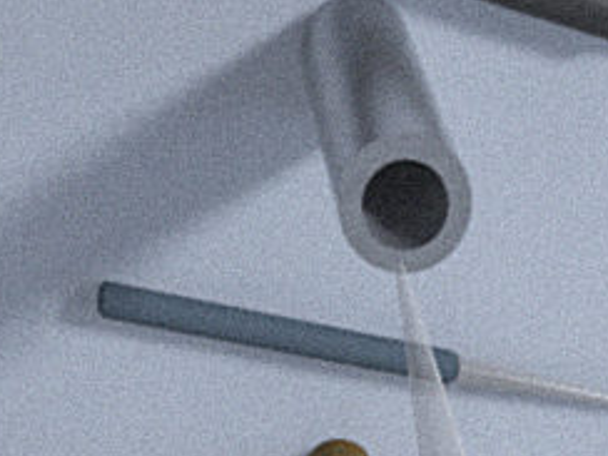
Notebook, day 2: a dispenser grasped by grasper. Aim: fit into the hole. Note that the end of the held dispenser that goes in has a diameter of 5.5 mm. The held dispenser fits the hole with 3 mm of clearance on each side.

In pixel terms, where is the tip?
[399, 268]
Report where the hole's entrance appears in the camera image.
[405, 205]
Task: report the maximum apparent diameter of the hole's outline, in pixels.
92
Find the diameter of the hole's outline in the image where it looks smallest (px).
88
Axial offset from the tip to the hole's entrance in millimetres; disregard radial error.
22.3 mm
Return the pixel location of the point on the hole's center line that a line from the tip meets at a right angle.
[432, 290]
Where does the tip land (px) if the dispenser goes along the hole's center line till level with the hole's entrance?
[374, 184]
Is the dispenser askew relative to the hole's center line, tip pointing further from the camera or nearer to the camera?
nearer
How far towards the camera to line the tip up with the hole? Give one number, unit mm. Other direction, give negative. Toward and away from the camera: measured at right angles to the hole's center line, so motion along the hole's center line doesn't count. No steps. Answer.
-3.7
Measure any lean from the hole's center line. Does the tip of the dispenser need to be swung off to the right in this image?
No.
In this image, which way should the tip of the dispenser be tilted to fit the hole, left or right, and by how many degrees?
Left, 2 degrees
